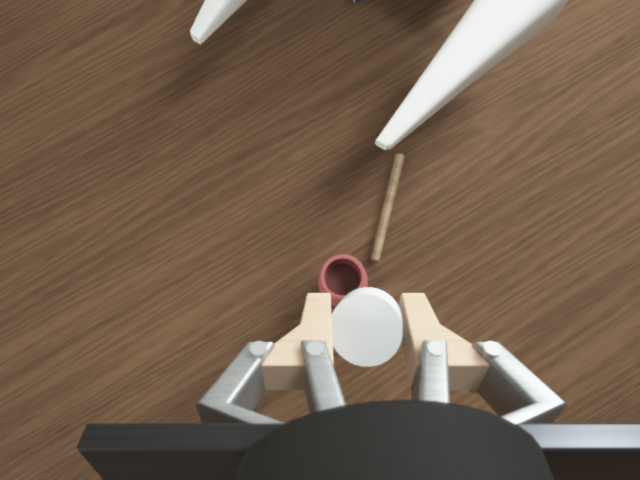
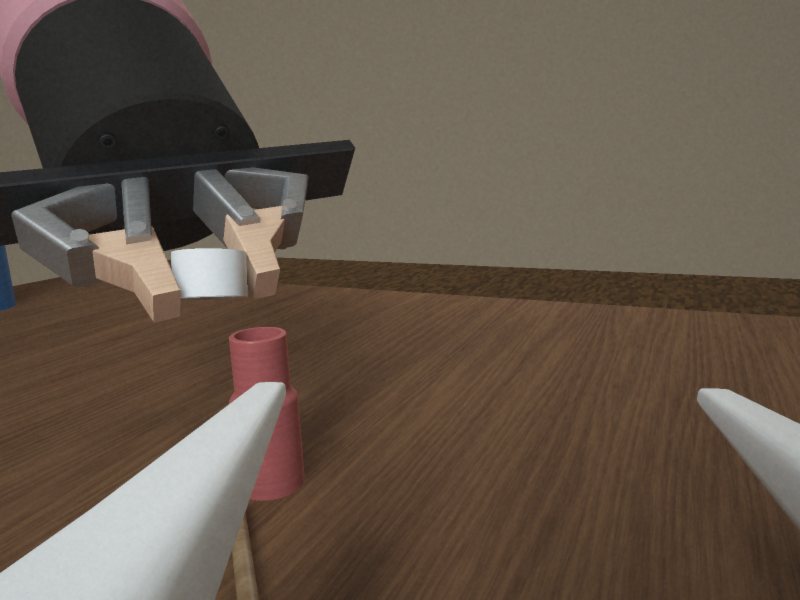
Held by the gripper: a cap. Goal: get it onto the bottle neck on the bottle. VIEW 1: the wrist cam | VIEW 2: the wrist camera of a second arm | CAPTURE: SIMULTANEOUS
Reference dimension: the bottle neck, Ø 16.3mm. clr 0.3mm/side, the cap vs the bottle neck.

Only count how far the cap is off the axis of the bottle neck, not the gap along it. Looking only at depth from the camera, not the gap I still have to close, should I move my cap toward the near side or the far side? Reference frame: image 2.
Toward the near side.
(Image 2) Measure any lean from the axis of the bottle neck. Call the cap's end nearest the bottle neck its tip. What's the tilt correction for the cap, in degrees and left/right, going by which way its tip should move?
4° right
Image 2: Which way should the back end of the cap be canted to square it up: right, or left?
It should be canted left.
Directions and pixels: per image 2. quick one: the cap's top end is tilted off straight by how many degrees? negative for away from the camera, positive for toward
-14°
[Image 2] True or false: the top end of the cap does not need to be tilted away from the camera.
True
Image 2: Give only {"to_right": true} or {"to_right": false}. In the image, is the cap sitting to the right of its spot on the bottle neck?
{"to_right": false}
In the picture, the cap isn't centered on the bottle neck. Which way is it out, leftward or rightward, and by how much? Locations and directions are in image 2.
Leftward, 12 mm
